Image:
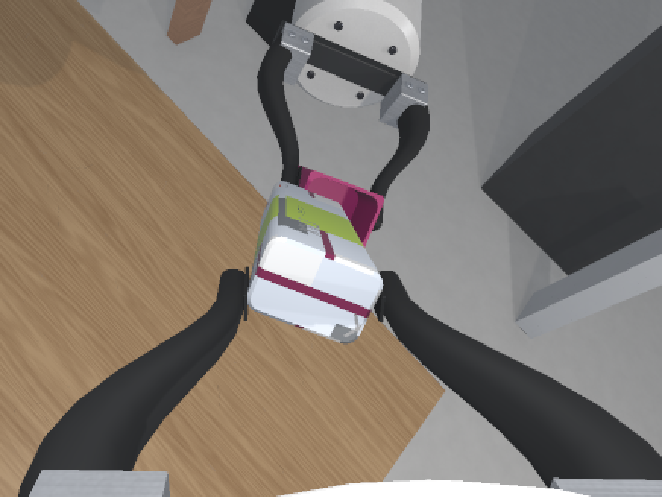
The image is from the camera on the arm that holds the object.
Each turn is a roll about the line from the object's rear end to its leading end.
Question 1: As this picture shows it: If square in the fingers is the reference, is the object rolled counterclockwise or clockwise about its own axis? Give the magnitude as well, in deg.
clockwise, 21 deg
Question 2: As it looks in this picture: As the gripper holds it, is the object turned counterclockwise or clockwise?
clockwise
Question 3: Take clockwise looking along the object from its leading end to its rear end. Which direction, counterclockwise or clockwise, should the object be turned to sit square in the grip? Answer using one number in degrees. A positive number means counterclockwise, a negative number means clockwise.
-21
